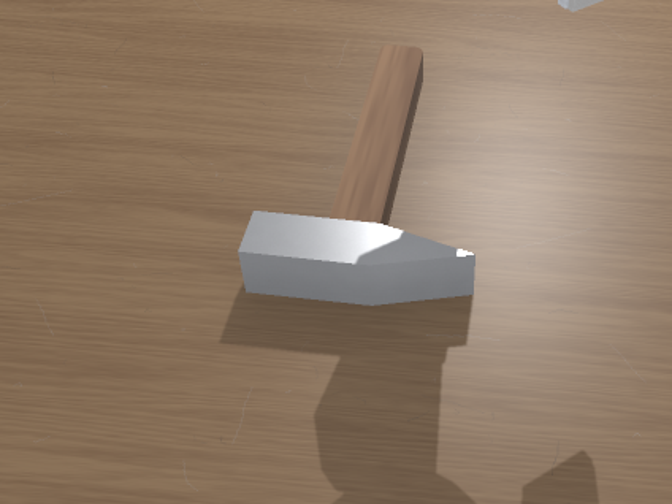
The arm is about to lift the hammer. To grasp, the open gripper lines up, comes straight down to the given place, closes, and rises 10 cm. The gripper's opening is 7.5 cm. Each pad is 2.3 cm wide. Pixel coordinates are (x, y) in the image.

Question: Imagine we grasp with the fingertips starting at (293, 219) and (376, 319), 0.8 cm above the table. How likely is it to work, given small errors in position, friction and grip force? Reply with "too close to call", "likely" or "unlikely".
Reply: likely
